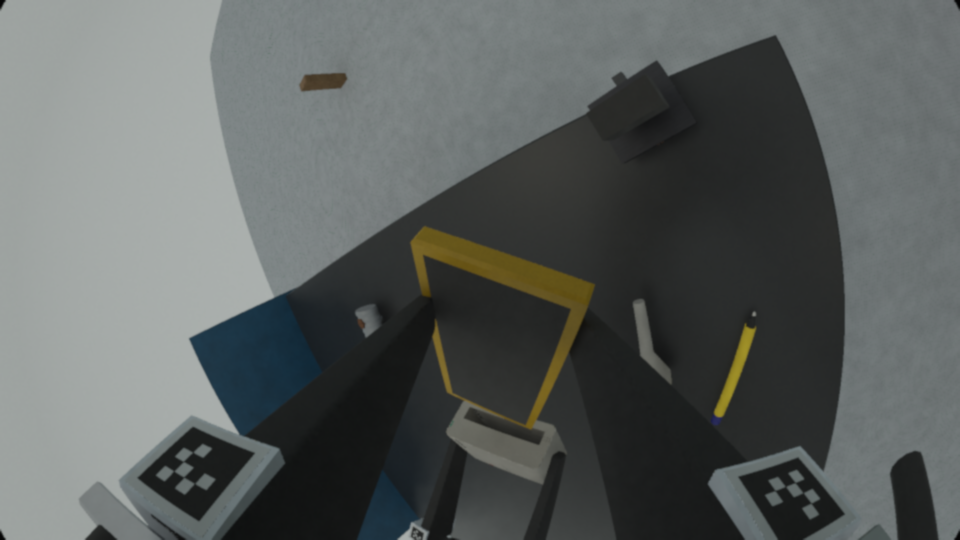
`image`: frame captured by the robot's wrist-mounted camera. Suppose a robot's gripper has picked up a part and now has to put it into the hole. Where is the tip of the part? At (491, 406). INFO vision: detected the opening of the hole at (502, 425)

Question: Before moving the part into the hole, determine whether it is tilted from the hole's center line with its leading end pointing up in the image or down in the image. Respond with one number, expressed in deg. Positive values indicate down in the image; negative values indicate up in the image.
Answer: -9
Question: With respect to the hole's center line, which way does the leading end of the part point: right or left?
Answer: Left
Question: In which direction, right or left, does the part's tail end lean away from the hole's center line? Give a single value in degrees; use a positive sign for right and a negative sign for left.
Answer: 19
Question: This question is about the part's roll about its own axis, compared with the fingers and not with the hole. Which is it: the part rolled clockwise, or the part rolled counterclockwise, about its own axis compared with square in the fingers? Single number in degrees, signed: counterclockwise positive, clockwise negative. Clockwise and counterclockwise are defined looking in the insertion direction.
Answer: -22
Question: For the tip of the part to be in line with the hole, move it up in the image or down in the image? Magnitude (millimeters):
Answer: 4.4 mm down
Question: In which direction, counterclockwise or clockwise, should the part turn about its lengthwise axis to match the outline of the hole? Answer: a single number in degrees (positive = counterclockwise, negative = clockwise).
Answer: -1
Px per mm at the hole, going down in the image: 1.3
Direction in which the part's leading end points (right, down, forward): [0.01, 0.66, 0.75]
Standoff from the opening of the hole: 21.3 mm
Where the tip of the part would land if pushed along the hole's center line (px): (501, 419)
